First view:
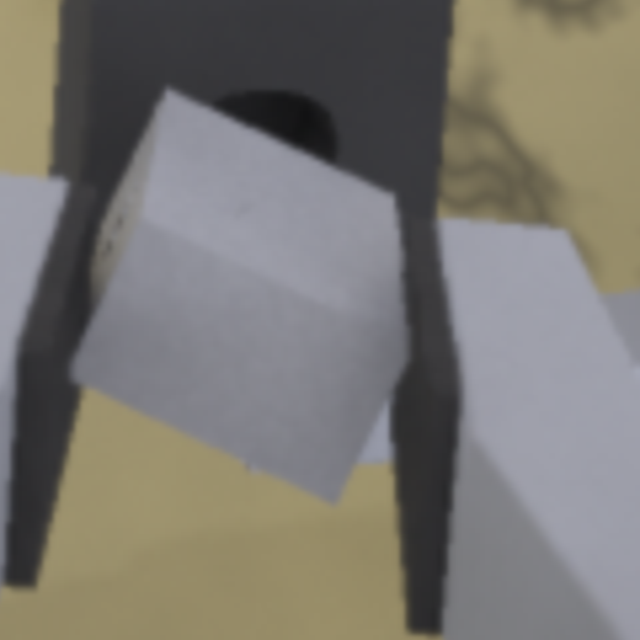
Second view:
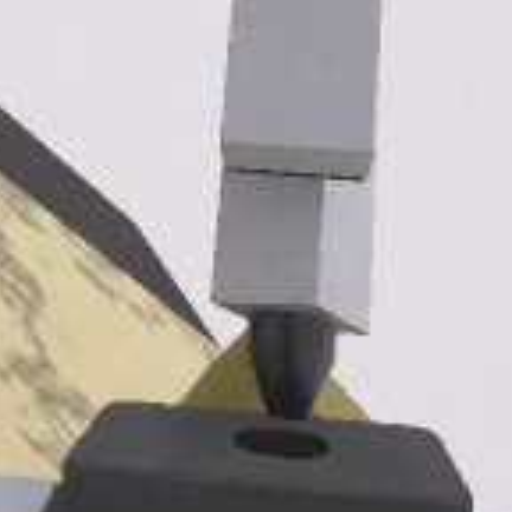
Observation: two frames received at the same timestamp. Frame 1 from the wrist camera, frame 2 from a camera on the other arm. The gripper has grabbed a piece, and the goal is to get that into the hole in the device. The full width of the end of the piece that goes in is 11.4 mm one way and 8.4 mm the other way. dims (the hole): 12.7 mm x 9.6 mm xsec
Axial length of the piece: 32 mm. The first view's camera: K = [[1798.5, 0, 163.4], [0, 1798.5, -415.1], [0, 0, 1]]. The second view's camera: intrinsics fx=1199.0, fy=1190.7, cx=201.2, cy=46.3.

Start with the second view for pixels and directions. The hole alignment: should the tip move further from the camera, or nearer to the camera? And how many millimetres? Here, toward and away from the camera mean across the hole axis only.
nearer, 1.6 mm
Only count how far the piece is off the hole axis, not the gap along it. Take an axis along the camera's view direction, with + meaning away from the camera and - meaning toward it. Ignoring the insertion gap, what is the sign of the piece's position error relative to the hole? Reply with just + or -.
+
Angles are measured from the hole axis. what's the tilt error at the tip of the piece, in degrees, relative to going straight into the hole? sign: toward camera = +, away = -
+16°
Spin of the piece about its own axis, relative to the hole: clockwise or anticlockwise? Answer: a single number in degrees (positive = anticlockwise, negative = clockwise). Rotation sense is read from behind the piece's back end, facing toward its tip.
-21
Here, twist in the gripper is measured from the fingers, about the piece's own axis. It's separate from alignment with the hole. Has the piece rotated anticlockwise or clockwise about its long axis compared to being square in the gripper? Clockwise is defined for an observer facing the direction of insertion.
clockwise
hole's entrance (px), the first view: (263, 149)
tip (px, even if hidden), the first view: (250, 156)
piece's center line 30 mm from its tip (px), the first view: (239, 343)
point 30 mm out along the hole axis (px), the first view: (381, 336)
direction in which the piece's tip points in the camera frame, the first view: [0.07, -0.08, 0.99]
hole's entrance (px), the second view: (281, 442)
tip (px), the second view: (286, 417)
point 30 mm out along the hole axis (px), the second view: (301, 147)
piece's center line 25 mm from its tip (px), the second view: (301, 182)
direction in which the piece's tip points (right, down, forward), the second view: [-0.09, 0.93, -0.36]
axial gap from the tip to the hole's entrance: 2.2 mm
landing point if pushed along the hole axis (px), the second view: (285, 439)
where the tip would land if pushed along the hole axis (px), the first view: (244, 145)
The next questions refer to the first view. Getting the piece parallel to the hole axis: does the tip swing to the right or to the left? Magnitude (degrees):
left, 16°
